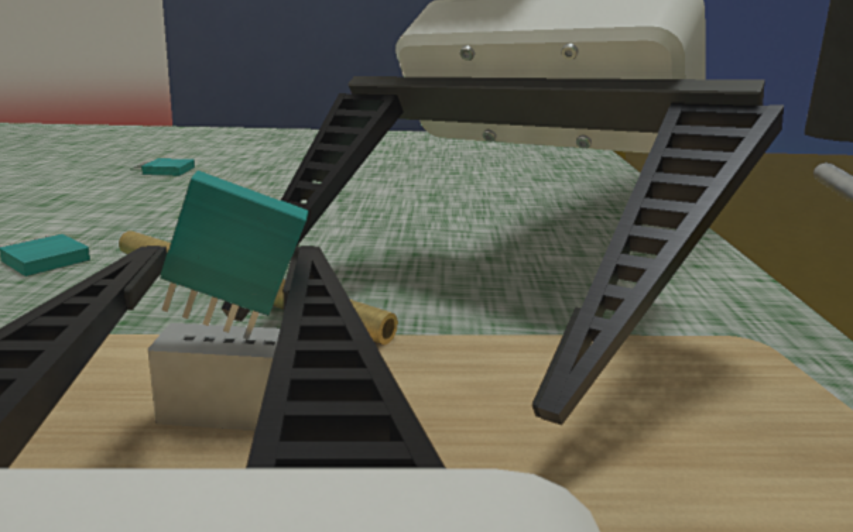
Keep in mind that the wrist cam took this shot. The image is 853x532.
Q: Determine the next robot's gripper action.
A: Tilt the grasped workpiece's rear end 20° left and 9° to the far side, pivoting on its leading end. Roll it 7° clockwise, as seen from its rear end. Shift the grasped workpiece 5.2 mm right and 0.6 mm to the far side. Then guide it straight in.
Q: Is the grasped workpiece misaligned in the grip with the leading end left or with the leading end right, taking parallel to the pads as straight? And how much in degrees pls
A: 21° left
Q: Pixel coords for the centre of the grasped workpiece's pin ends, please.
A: x=206, y=323
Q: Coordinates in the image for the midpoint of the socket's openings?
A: x=229, y=339
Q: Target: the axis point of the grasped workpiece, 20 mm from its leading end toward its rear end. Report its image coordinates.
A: x=230, y=252
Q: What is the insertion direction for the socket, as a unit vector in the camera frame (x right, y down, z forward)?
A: [0.00, 0.95, 0.31]
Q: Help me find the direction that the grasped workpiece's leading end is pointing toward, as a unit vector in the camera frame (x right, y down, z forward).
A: [-0.36, 0.86, 0.36]
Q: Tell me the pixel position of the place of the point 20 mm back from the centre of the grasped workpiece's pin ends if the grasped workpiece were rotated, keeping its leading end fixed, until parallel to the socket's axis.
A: x=200, y=244
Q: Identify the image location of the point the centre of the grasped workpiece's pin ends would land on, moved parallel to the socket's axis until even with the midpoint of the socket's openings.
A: x=207, y=343
